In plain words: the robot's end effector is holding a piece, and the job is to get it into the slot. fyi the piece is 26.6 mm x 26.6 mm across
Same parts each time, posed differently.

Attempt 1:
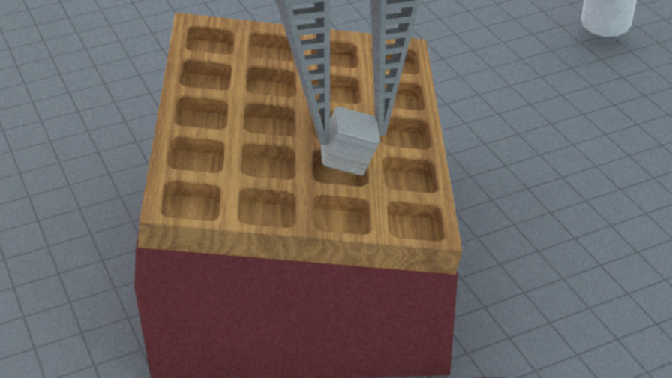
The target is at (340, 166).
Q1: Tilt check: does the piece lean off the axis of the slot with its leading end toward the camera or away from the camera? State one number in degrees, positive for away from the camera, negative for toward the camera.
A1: -2
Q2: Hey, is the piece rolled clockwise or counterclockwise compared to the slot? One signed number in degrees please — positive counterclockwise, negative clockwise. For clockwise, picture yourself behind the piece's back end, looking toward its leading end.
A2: 2
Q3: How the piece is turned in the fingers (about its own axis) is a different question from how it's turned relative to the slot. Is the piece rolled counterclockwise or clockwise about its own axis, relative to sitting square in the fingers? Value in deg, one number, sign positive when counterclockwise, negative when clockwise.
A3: -20
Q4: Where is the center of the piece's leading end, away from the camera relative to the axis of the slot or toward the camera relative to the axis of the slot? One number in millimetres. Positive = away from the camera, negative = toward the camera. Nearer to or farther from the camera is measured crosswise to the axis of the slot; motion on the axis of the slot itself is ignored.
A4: -0.7
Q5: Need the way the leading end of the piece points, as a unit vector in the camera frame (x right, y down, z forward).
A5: [-0.35, 0.74, 0.58]
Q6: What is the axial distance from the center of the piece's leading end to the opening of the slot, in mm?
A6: 7.5

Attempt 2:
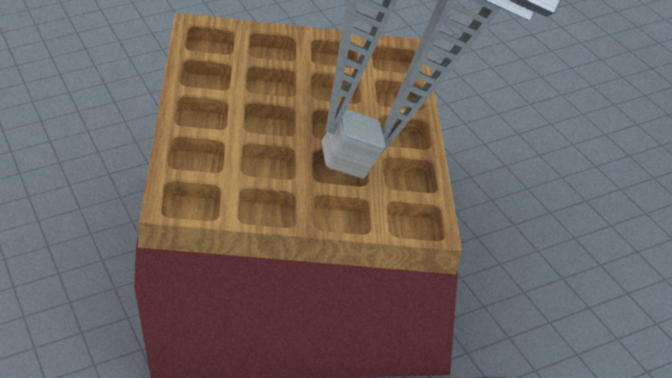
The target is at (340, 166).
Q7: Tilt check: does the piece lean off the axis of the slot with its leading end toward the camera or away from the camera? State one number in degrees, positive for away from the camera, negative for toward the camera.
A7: -3
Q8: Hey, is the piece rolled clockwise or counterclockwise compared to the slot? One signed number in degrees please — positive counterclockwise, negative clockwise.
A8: 6
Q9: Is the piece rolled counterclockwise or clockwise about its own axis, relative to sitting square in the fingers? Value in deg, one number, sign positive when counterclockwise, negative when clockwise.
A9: 6
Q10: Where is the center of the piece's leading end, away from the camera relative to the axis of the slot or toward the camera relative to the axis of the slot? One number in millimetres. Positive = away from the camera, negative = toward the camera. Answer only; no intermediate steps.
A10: -0.2
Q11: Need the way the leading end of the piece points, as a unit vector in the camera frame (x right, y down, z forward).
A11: [-0.46, 0.70, 0.55]
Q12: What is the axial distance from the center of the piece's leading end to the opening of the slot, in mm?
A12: 6.1

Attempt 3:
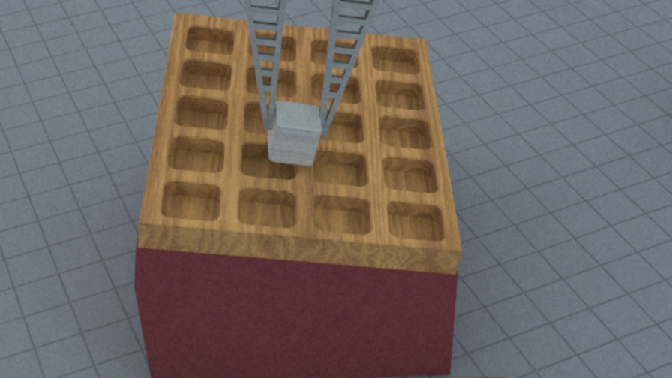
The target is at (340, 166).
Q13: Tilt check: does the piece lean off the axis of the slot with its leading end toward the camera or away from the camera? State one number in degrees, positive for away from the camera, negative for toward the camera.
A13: -2
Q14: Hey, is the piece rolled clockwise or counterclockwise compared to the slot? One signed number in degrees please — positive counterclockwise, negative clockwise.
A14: 4
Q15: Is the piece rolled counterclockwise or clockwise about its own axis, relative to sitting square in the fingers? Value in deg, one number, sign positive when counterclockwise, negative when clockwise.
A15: 4
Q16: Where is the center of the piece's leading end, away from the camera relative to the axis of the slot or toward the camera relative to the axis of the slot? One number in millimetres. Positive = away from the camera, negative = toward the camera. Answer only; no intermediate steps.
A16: 0.1
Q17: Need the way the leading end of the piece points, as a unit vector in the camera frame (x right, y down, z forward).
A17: [-0.22, 0.77, 0.59]
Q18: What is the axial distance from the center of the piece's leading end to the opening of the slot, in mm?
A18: 5.7

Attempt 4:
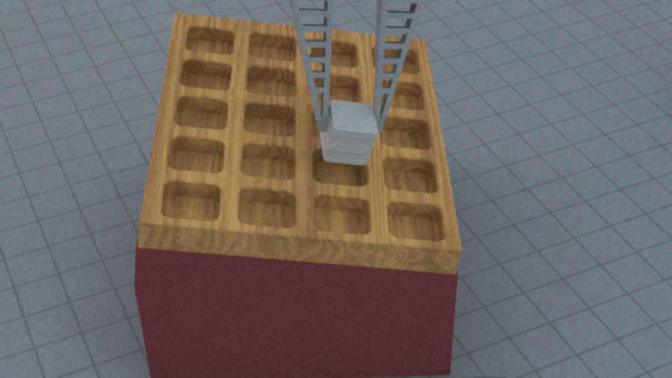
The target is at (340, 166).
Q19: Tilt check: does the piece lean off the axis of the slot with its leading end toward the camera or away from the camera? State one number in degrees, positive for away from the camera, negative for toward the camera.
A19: 4
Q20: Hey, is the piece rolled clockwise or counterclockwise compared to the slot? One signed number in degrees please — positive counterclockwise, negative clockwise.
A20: 6
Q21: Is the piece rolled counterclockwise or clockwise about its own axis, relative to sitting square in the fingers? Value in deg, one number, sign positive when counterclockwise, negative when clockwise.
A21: 0
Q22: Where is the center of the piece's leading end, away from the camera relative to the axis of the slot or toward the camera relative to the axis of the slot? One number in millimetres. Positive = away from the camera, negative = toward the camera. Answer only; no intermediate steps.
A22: 3.3
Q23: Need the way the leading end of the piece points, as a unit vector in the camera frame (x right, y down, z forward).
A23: [-0.24, 0.71, 0.67]
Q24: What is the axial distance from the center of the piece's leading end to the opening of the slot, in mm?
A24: 11.1

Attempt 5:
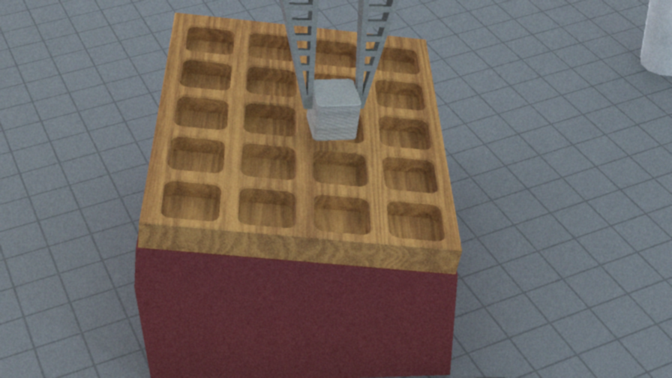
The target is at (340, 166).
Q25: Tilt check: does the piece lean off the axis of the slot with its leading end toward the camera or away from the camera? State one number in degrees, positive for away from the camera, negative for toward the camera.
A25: 2
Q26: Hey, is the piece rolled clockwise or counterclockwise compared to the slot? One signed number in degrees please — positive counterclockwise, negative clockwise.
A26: 10
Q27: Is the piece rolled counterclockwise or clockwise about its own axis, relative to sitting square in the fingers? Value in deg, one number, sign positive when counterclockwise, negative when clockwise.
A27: 0
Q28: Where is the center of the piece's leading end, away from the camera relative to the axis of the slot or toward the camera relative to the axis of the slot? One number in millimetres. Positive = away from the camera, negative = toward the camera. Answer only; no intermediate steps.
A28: 19.7
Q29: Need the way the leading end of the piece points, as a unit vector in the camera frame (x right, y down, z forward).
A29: [-0.11, 0.75, 0.65]
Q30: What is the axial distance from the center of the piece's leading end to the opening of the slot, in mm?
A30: 13.8

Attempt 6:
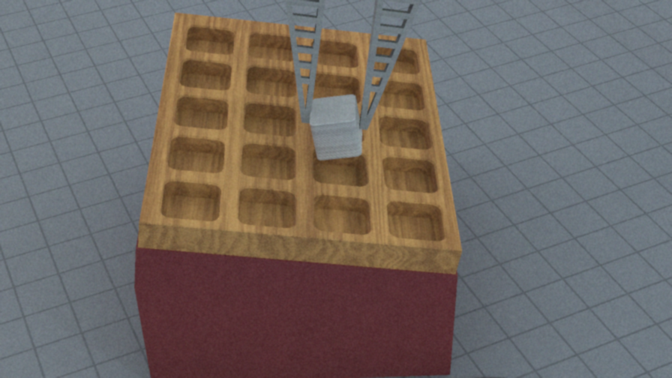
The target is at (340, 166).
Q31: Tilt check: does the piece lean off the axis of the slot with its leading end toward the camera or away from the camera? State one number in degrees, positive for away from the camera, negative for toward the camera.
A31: 2
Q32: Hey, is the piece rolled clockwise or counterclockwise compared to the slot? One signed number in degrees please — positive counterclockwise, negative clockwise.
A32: -3
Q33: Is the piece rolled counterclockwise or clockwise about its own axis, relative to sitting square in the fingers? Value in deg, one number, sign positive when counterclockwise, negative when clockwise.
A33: -2
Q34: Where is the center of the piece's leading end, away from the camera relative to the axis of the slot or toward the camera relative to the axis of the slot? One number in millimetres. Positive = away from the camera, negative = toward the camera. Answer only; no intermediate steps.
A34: 1.8
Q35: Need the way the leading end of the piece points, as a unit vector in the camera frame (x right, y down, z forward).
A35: [0.16, 0.76, 0.63]
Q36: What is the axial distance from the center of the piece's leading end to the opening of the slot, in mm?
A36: 14.8
